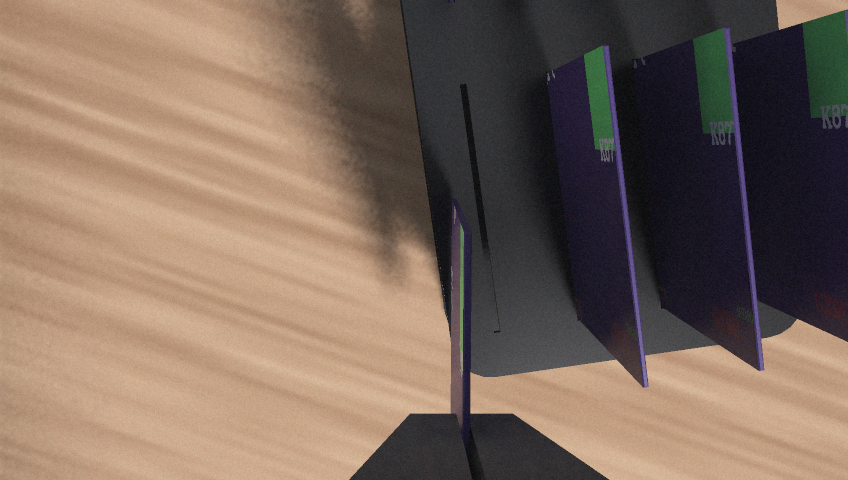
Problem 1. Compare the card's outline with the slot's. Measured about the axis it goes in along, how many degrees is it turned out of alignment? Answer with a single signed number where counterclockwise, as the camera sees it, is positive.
-8.4 degrees

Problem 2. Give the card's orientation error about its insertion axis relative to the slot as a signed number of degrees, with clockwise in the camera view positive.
8.4°

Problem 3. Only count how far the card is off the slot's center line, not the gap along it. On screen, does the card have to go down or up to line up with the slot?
Up

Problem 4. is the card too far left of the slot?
yes

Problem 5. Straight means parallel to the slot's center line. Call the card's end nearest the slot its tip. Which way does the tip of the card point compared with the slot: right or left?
Right

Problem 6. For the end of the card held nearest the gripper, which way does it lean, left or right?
left
